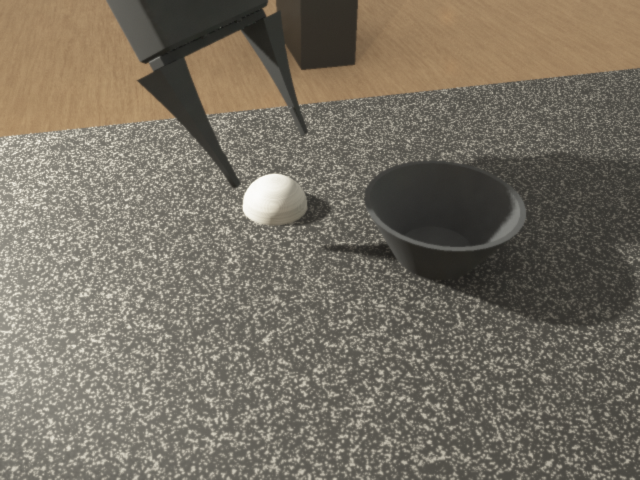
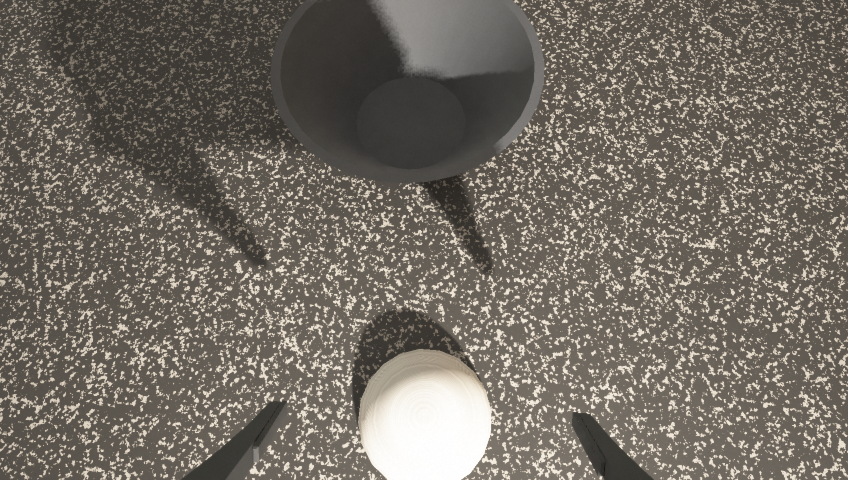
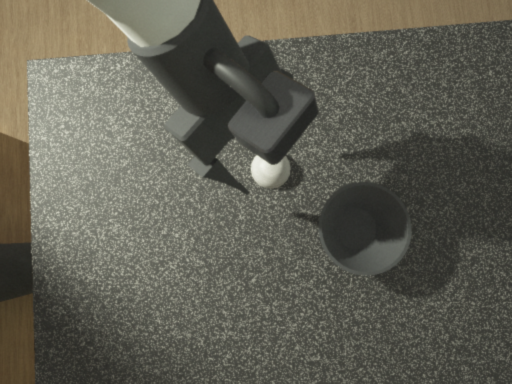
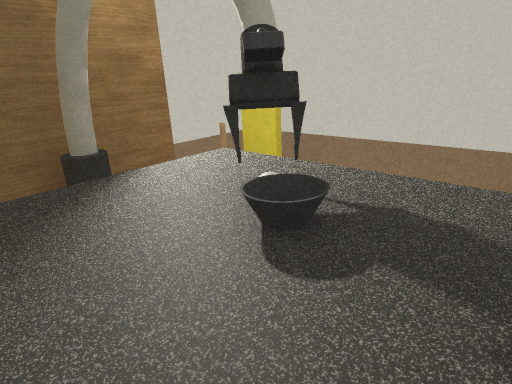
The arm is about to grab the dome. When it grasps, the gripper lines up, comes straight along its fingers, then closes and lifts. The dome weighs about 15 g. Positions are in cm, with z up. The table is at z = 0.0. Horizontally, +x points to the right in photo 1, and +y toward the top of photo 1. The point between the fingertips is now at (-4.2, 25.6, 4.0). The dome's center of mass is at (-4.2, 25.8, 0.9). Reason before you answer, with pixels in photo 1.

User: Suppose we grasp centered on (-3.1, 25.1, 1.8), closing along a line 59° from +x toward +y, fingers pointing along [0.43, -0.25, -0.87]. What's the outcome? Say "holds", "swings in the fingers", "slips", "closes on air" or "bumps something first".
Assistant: Open fingertips: (256, 219) and (317, 166)
Their height above the table: 1.8 cm
Way in: clear.
The fingers overlap it by 0.5 cm from their tips.
They meet a corner or a slope.
That's too steep for friction to hold.
Answer: slips
